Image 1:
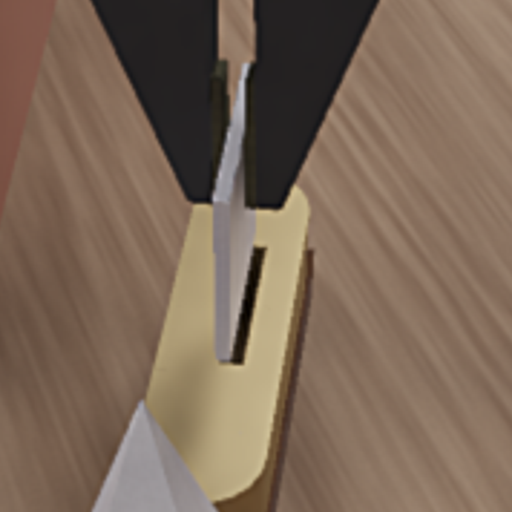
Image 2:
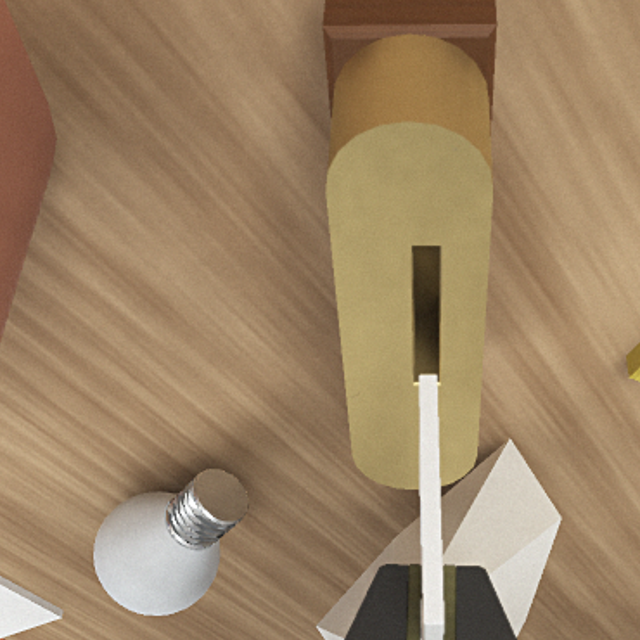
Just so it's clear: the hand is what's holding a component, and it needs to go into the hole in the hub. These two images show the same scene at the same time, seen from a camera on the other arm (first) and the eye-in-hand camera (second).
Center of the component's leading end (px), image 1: (236, 294)
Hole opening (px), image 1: (243, 302)
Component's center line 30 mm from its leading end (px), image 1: (237, 141)
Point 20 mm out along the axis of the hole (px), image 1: (244, 202)
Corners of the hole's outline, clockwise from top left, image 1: (244, 244), (266, 246), (242, 364), (220, 362)
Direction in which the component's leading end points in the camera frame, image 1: [0.01, 0.51, 0.86]
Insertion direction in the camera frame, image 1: [0.01, 0.59, 0.81]
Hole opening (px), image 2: (426, 320)
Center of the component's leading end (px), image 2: (427, 427)
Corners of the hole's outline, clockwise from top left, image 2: (411, 246), (440, 246), (439, 383), (414, 383)
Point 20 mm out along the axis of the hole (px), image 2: (426, 445)
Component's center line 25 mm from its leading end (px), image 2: (431, 606)
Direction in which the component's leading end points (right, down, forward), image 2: [-0.01, -0.87, 0.49]
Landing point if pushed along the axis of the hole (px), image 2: (427, 365)
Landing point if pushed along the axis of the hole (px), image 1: (236, 344)

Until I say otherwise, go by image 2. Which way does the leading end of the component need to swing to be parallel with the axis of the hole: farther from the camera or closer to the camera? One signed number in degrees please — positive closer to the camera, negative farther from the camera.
-5

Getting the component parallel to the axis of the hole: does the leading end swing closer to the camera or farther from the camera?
Farther

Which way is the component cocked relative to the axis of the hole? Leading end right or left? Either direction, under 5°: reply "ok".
ok

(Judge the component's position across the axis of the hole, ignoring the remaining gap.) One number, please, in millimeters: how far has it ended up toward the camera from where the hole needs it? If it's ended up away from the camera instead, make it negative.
-8.8 mm
